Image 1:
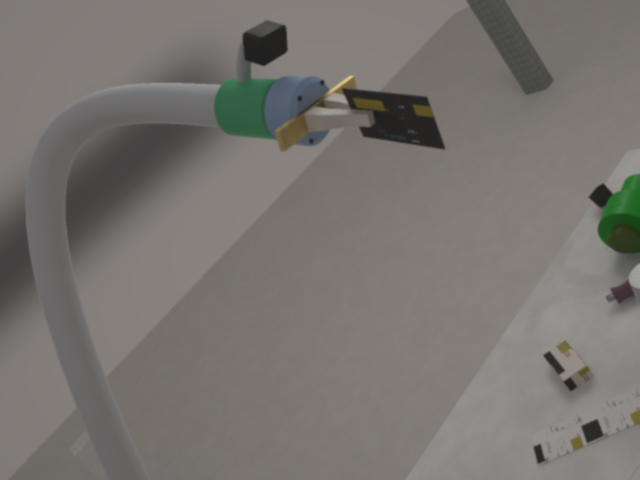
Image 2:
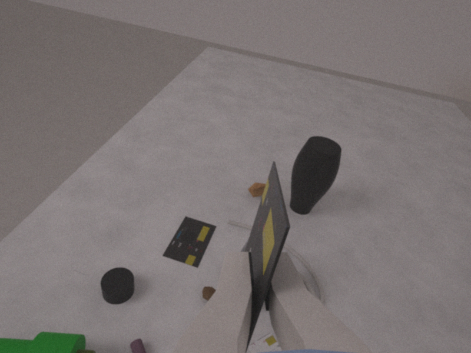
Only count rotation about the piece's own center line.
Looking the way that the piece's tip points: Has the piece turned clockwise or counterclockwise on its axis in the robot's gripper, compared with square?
clockwise

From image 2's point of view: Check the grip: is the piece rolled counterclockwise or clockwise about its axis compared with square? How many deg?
15 degrees clockwise

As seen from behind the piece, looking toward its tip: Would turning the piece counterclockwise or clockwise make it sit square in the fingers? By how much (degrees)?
15 degrees counterclockwise

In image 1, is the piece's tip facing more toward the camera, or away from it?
toward
